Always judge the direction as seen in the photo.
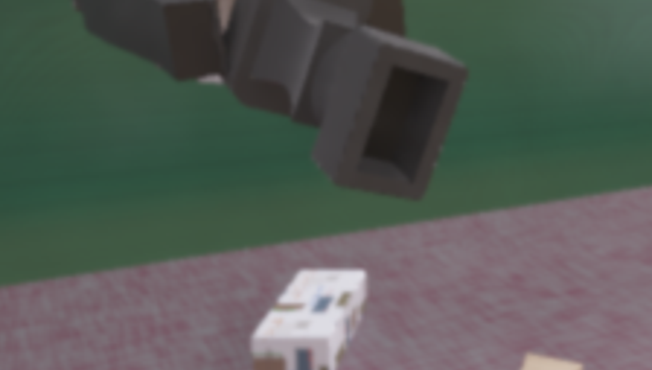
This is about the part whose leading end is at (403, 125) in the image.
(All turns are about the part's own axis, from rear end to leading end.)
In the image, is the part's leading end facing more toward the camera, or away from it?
toward
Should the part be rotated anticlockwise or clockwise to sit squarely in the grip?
anticlockwise
